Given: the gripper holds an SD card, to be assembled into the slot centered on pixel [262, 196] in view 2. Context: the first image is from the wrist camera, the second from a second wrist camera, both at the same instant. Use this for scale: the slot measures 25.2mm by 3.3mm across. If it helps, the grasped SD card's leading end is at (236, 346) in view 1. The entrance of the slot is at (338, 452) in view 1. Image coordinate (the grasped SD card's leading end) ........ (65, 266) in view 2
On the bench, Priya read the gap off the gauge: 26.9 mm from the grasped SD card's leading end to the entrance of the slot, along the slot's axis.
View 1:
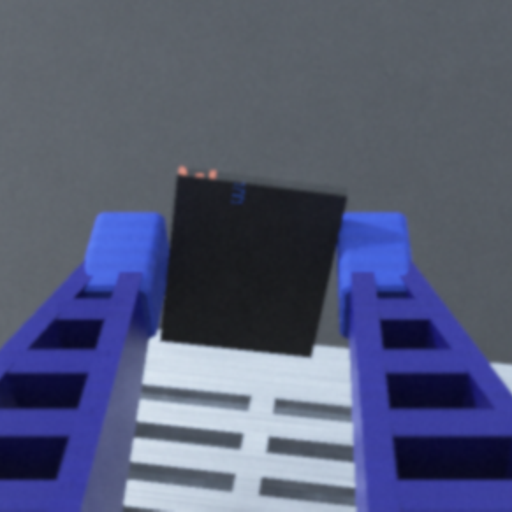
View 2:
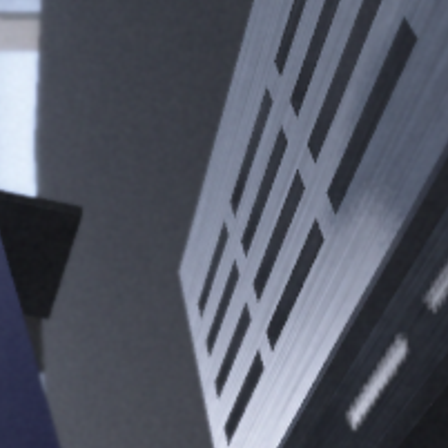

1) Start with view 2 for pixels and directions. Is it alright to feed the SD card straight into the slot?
Not yet. Swing the SD card's back end 11.4° down in the image, pivoting on its leading end. Turn it 7.0° clockwise, as seen from its back end. Move the SD card 10 mm up in the image and 13 mm towards the camera. Then guide it straight in.
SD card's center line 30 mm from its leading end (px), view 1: (261, 192)
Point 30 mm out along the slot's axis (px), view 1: (342, 342)
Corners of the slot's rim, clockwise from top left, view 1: (268, 435), (410, 451), (410, 469), (265, 453)
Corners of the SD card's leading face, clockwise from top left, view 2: (83, 206), (82, 216), (49, 320), (50, 310)
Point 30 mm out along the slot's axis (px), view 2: (50, 195)
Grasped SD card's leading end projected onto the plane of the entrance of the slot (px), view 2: (237, 267)
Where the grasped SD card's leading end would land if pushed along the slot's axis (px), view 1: (243, 442)
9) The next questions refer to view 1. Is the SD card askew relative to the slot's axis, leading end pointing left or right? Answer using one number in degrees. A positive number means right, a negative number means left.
-9.3
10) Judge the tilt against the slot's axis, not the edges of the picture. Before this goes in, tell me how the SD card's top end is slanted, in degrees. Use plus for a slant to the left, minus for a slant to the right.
-9.3°
